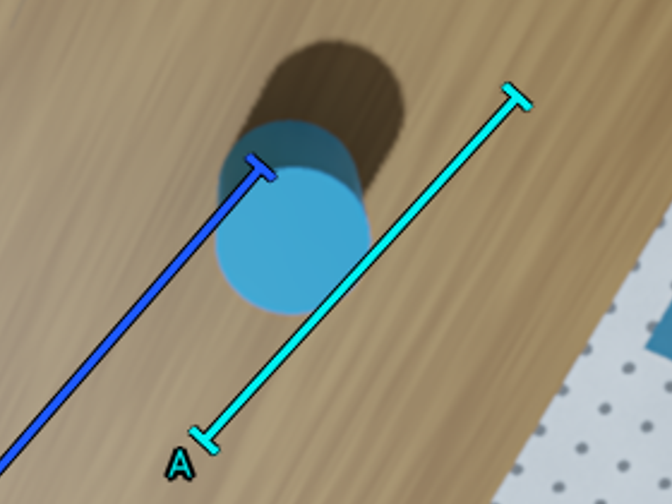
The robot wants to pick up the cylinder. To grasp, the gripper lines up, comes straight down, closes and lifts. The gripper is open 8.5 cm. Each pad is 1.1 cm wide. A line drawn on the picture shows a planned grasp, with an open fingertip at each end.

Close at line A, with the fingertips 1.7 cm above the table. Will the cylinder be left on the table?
Yes
